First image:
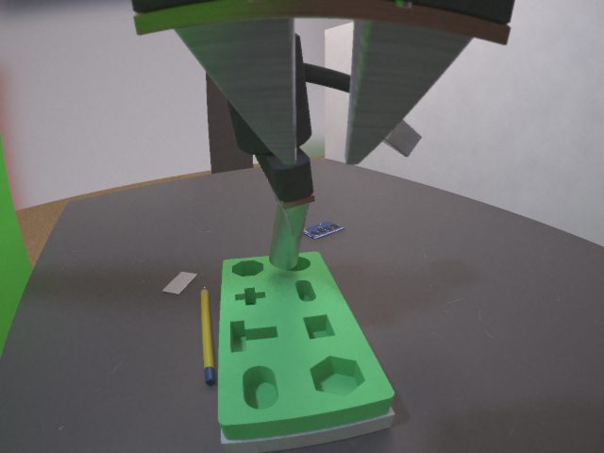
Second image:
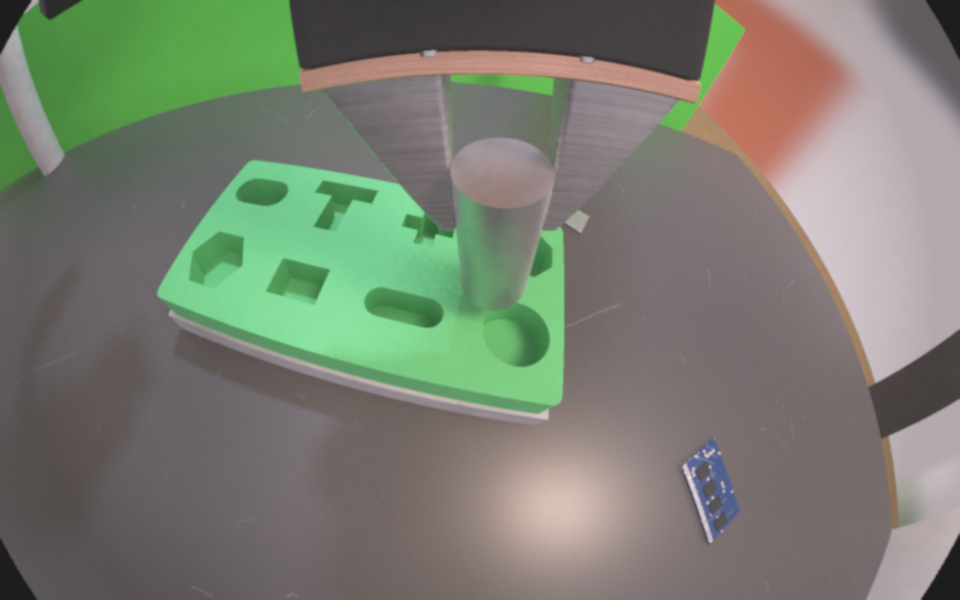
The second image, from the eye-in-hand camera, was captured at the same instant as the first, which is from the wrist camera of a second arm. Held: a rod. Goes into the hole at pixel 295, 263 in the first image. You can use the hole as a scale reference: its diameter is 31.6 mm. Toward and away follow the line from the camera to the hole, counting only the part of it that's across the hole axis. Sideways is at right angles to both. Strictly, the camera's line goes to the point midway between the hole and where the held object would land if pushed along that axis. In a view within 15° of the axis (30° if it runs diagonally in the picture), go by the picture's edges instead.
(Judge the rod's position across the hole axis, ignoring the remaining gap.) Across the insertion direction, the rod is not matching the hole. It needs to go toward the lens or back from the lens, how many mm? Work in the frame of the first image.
Back from the lens, 18 mm.
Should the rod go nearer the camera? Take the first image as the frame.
No
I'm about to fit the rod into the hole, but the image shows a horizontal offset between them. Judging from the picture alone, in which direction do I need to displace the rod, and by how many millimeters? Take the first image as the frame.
Right, 12 mm.
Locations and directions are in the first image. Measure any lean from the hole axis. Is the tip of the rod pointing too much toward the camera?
No
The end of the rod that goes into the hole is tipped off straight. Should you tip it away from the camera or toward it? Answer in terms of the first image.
toward
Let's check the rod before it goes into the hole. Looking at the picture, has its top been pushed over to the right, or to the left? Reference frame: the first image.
Right
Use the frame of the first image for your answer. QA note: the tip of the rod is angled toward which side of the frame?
Left
